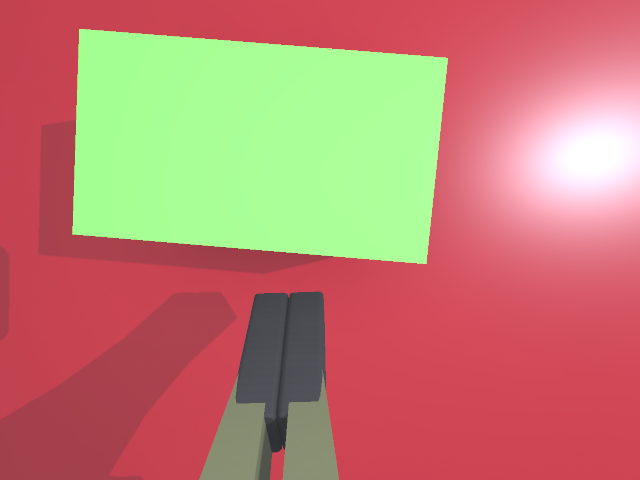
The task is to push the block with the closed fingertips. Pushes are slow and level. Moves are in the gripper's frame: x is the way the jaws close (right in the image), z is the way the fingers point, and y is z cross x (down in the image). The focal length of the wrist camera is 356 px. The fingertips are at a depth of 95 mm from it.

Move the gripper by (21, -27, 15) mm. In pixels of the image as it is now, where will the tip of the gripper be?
(367, 189)

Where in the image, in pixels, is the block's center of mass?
(272, 164)

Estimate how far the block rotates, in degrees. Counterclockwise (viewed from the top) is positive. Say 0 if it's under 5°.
27
